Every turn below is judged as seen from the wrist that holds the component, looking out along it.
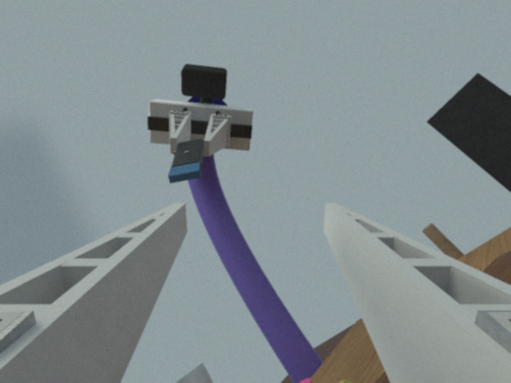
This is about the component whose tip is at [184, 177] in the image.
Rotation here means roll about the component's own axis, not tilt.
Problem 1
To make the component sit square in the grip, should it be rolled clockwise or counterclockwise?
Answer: counterclockwise
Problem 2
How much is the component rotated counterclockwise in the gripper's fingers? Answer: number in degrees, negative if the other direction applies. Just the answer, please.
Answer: -15
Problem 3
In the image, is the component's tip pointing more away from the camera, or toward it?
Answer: toward
